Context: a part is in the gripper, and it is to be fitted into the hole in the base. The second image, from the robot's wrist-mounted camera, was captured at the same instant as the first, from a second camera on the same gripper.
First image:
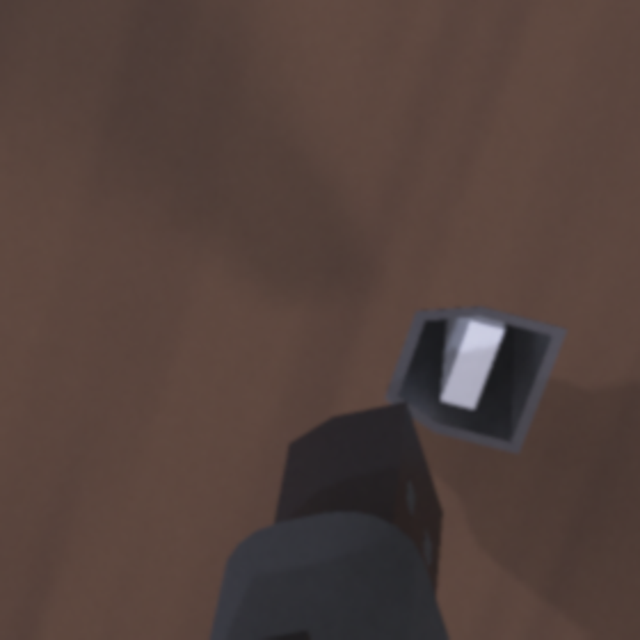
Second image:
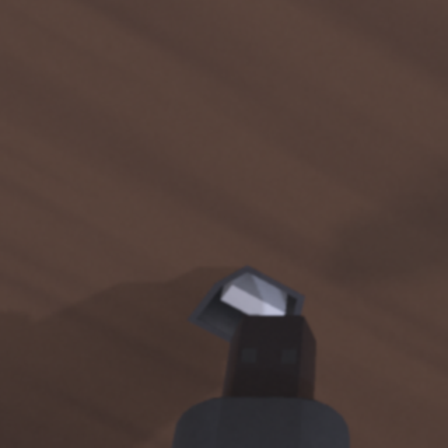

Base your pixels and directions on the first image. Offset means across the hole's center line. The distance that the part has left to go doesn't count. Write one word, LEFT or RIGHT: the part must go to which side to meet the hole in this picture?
RIGHT
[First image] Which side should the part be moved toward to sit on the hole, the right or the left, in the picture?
right
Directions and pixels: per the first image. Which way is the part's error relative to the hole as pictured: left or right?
Left
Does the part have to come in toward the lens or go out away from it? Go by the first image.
out
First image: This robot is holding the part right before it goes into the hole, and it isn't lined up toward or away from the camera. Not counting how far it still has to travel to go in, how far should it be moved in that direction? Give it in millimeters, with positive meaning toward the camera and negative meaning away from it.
-1 mm
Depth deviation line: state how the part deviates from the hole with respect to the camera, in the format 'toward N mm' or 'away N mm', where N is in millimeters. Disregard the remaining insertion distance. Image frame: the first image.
toward 1 mm
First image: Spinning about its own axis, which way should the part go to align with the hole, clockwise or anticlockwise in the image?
It should go clockwise.
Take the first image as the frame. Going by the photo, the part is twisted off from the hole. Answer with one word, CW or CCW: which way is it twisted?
CCW
